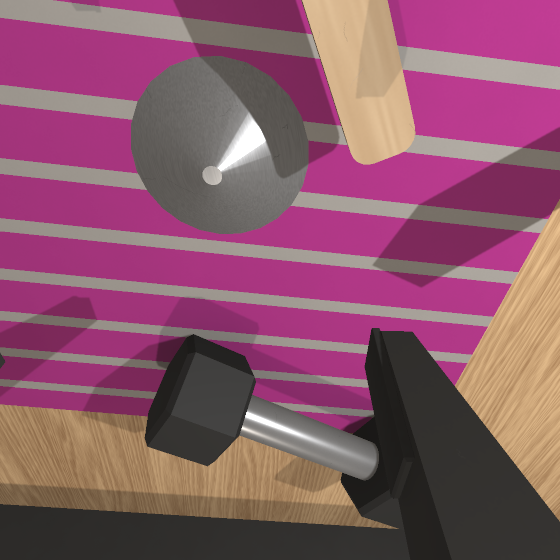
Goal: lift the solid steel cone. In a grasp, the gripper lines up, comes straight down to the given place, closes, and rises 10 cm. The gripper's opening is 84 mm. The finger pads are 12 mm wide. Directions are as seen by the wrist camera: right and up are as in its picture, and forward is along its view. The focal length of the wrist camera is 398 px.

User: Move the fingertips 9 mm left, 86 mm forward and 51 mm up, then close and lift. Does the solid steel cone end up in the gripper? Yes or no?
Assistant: No

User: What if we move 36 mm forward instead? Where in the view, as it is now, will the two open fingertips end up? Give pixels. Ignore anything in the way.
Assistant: [77, 324] and [342, 327]

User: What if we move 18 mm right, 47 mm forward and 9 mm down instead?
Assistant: [146, 347] and [391, 351]

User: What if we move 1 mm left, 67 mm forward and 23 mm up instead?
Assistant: [115, 258] and [328, 260]

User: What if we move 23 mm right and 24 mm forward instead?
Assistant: [135, 329] and [430, 333]

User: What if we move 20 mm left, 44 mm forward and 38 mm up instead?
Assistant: [29, 209] and [278, 211]

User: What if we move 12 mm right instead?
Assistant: [50, 342] and [422, 347]
